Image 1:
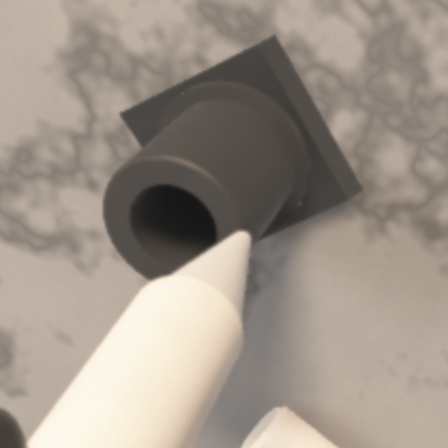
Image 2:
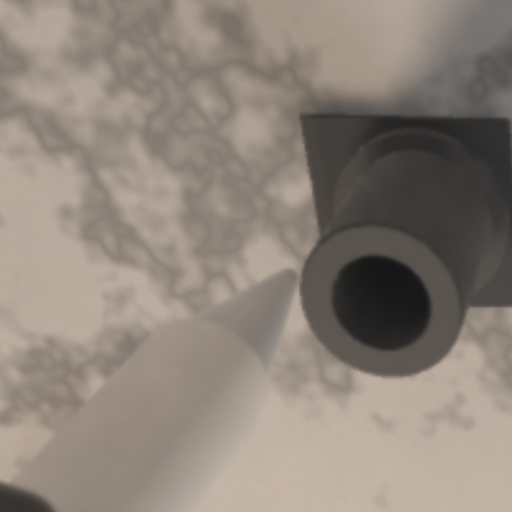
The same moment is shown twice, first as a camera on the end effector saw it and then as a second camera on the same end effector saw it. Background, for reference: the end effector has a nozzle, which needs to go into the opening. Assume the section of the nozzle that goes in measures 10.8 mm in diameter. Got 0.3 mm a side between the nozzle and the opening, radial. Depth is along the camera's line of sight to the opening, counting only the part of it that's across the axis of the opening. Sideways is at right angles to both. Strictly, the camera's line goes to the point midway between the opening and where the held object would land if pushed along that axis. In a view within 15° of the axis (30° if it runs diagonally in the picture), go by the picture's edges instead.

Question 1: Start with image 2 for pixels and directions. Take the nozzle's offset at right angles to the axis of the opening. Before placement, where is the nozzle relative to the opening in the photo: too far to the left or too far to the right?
It's too far to the left.

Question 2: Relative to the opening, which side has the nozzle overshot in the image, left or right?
Left

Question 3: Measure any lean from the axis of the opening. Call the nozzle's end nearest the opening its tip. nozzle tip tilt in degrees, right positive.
3
